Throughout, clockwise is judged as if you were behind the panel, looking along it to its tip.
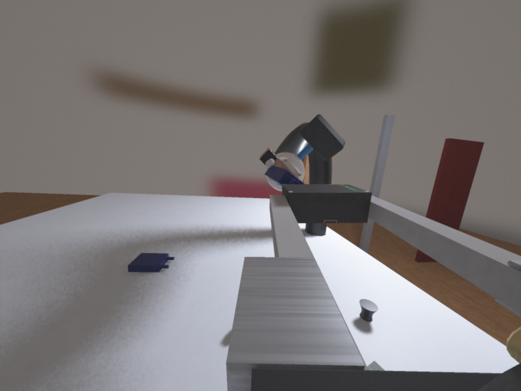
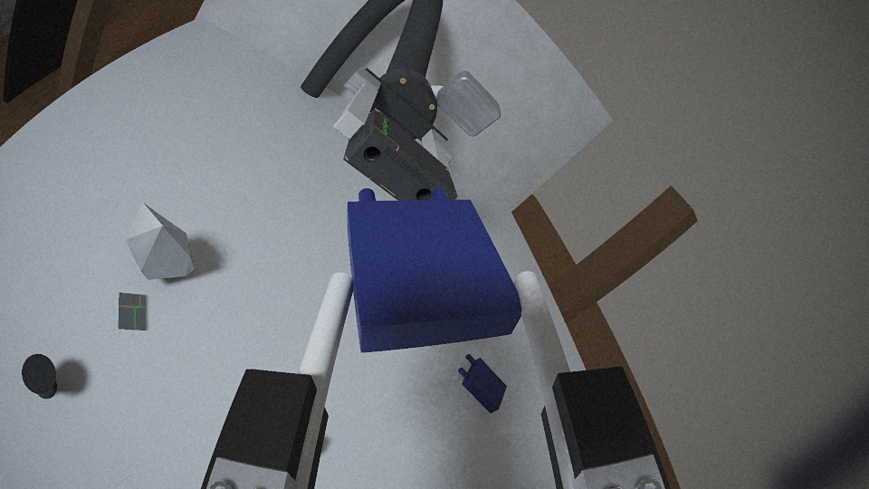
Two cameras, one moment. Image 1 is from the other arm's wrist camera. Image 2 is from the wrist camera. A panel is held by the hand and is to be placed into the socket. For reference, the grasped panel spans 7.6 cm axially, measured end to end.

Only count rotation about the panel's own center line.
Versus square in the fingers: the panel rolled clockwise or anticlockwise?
clockwise

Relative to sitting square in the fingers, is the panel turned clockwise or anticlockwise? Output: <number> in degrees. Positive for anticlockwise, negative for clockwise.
-10
